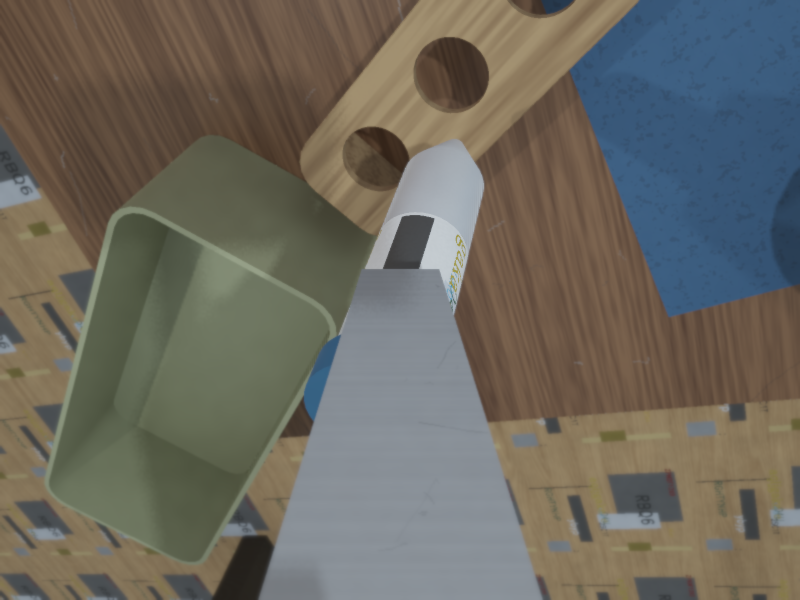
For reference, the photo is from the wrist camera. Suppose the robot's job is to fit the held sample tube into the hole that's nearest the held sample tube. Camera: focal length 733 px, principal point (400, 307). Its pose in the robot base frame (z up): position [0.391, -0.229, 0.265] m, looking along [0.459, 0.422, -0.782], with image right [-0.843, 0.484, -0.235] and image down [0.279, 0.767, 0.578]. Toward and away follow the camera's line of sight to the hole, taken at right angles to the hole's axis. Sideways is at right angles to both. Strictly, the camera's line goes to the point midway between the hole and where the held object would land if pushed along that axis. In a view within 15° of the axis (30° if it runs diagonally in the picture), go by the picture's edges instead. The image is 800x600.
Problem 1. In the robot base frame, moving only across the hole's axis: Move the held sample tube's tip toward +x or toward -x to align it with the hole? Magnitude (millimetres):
+x, 2.3 mm
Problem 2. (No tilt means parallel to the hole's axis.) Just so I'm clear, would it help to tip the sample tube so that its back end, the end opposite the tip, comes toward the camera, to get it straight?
Yes
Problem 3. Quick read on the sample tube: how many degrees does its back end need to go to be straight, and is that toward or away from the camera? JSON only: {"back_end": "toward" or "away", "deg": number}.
{"back_end": "toward", "deg": 5}
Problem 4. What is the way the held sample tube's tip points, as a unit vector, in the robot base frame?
[-0.03, -0.10, -0.99]
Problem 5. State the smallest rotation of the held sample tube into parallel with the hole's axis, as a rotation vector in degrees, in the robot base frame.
[6, -2, 0]
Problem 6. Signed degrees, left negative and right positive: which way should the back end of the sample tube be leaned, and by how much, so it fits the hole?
-3°
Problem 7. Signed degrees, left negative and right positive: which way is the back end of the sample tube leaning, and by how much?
+3°
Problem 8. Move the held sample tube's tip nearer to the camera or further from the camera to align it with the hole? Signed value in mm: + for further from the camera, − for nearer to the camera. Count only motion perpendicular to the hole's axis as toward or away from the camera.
-5.0
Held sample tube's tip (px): (454, 147)
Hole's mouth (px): (450, 76)
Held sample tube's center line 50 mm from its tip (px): (420, 256)
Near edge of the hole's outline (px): (467, 41)
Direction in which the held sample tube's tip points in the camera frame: [0.21, -0.66, 0.72]
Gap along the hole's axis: 32.8 mm
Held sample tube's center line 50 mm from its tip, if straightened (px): (415, 237)
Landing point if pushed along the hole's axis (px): (473, 104)
